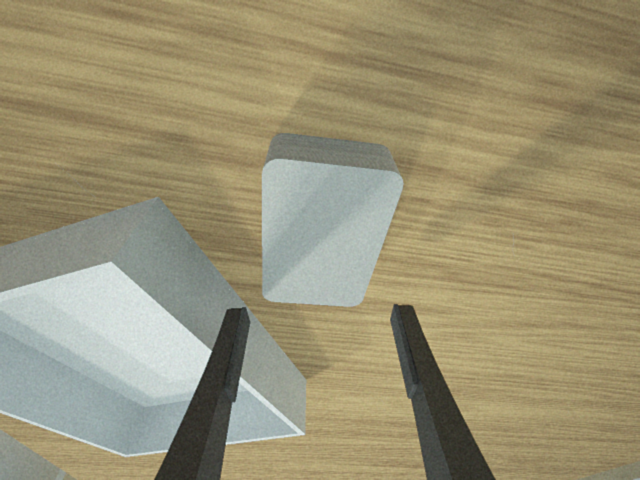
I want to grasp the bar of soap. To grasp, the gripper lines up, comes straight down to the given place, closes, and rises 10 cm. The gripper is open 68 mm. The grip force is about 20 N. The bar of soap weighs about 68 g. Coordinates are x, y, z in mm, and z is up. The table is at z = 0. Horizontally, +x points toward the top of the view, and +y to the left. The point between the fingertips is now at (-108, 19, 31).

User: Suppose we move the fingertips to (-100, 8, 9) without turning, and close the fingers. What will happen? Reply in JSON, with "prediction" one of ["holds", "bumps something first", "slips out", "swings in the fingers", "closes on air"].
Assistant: {"prediction": "bumps something first"}

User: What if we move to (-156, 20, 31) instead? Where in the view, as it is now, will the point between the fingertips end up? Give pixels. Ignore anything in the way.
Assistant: (318, 361)
